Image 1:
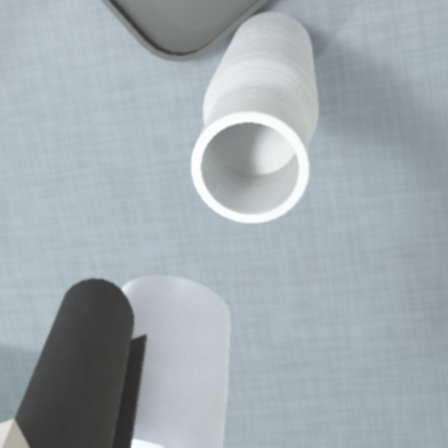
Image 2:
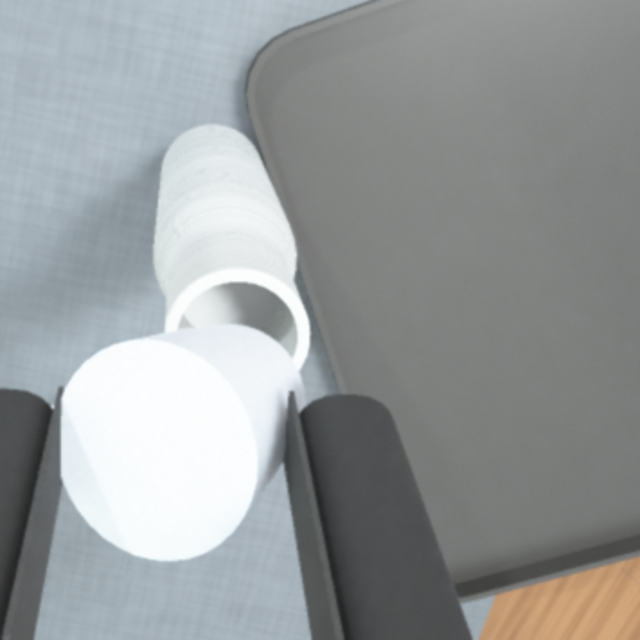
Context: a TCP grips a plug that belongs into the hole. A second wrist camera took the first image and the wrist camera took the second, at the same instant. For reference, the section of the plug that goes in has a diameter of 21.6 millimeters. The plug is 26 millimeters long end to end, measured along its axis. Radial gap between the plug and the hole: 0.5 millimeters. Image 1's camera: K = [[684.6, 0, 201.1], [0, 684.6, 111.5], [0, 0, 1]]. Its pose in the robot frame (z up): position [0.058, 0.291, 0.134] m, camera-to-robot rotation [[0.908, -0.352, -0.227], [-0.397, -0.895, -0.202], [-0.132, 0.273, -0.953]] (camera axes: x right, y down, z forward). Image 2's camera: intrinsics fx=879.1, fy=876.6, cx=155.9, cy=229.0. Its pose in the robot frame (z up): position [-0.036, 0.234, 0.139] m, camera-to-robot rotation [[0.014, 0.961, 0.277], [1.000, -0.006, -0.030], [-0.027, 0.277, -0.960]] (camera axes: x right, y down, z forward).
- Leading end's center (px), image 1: (174, 308)
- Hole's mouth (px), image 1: (249, 169)
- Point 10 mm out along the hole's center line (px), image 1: (246, 185)
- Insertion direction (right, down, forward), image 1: [0.13, -0.27, 0.95]
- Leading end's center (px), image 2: (234, 396)
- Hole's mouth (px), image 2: (237, 338)
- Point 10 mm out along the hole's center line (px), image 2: (240, 361)
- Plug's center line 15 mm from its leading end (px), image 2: (191, 424)
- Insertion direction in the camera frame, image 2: [0.03, -0.28, 0.96]
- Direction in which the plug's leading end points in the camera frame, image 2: [0.41, -0.04, 0.91]
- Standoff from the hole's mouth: 47 mm
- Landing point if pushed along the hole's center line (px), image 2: (219, 278)
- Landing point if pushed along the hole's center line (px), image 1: (208, 199)

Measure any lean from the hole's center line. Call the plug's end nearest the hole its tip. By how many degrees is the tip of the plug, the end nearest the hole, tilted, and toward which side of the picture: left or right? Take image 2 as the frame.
20.3° to the right

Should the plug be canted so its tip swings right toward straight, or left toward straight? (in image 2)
Left

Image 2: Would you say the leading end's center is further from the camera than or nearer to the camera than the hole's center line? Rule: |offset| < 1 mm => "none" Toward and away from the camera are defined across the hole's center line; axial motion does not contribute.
Nearer

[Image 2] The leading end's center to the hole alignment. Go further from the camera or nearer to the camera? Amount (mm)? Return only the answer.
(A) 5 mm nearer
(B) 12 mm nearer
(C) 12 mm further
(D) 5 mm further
C

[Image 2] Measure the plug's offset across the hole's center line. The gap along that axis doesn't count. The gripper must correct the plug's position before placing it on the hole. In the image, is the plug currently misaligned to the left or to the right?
To the left

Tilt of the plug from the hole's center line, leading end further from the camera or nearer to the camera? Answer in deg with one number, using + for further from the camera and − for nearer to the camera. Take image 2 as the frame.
16.9

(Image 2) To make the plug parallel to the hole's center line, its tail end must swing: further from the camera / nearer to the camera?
Further

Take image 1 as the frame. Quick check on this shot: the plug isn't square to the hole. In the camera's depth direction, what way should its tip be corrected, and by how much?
Away from the camera, 26.1°
